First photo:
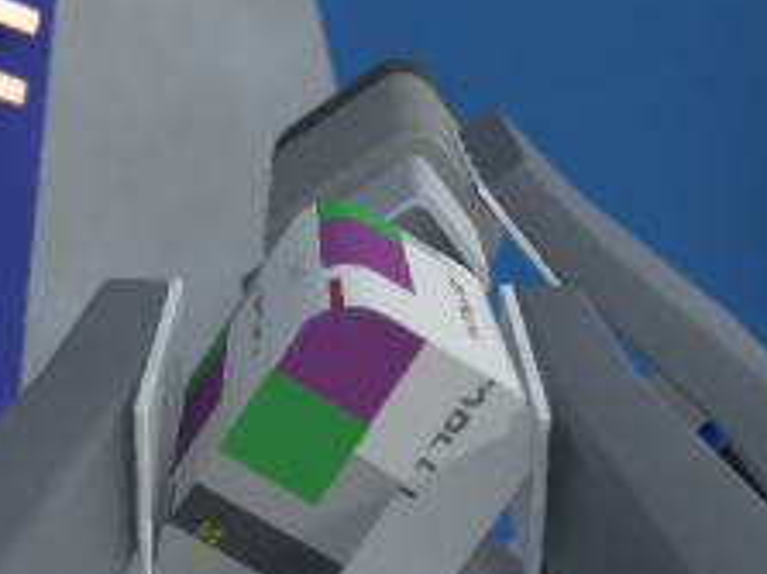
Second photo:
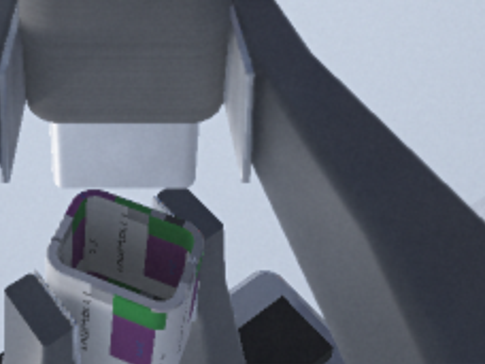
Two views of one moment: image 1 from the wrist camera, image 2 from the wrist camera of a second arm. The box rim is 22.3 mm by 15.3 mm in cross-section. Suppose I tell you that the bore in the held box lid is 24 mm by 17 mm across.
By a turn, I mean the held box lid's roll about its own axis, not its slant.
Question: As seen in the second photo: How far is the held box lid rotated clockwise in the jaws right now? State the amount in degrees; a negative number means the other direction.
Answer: -32
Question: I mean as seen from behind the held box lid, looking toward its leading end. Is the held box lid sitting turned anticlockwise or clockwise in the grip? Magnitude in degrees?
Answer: Clockwise, 32°
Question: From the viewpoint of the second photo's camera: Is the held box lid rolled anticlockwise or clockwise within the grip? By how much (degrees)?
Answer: Anticlockwise, 32°
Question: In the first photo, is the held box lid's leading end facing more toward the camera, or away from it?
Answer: Away
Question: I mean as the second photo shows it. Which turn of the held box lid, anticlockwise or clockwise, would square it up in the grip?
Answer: Clockwise
